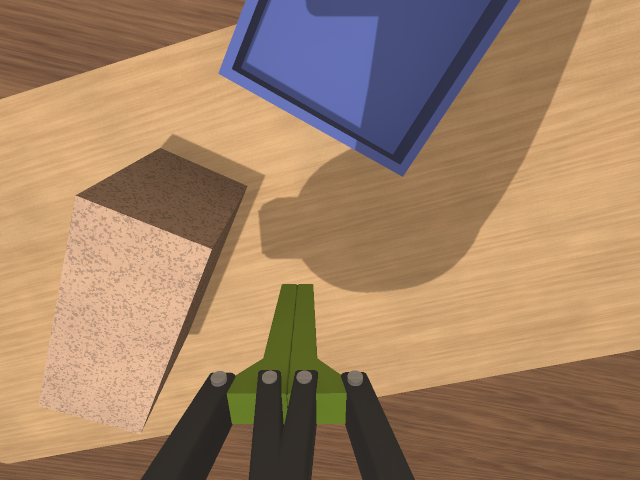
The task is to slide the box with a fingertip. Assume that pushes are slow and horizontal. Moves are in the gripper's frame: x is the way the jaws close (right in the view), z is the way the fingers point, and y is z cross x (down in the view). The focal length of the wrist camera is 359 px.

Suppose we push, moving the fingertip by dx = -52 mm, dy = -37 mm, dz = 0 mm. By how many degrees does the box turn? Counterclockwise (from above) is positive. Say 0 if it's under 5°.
27

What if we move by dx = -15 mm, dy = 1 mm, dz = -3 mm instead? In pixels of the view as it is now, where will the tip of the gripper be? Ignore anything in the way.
(263, 302)

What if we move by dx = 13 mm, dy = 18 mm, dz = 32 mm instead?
(326, 289)

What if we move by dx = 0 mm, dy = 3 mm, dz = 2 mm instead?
(298, 299)

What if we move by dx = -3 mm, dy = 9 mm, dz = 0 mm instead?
(292, 313)

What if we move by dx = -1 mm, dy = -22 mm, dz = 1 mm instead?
(294, 252)

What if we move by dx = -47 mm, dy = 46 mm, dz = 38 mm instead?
(224, 322)

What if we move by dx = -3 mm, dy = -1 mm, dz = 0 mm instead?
(291, 294)

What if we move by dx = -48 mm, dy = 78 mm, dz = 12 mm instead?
(219, 396)
